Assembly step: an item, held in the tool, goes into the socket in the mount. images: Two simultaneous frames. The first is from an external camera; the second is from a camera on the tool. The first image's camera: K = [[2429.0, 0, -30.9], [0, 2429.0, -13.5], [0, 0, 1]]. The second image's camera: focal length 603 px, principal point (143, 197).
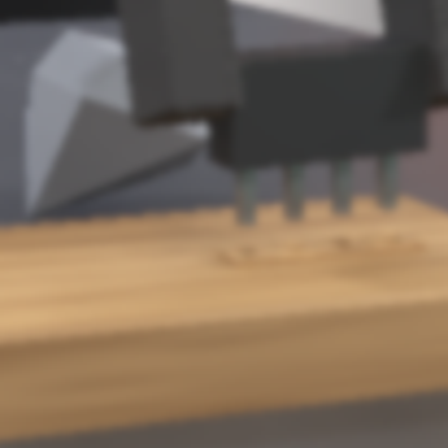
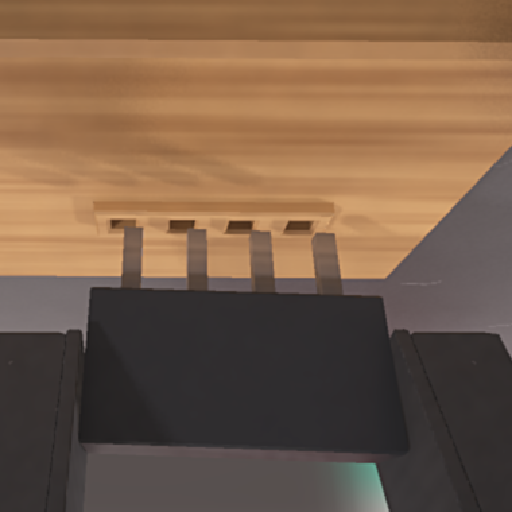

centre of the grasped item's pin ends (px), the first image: (317, 216)
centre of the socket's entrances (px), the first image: (321, 243)
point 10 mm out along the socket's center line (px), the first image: (322, 178)
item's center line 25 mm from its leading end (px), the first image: (317, 54)
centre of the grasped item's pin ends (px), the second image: (228, 233)
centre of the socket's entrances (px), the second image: (211, 227)
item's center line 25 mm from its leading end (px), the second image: (236, 444)
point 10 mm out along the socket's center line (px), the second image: (215, 297)
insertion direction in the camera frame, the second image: [0.01, -0.87, 0.49]
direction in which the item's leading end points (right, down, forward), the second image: [0.03, -0.87, 0.49]
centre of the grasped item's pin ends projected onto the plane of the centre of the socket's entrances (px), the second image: (226, 212)
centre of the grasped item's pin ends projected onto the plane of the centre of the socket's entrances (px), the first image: (317, 235)
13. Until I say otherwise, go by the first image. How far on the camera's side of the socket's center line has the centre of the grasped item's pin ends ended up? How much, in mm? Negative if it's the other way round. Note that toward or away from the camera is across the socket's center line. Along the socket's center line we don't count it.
-4.5
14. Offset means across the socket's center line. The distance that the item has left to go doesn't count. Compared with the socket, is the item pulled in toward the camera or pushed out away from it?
Pushed out
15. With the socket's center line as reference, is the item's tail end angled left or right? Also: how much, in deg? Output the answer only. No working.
left, 1°
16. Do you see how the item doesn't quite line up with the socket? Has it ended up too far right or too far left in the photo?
It's ended up too far left.
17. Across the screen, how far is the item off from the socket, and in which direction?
0.7 mm to the left
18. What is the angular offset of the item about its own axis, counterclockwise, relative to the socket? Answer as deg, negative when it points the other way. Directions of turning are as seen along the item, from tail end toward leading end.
0
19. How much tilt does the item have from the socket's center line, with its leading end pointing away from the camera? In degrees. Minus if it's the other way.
0
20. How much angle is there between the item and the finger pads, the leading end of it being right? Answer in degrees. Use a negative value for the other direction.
2
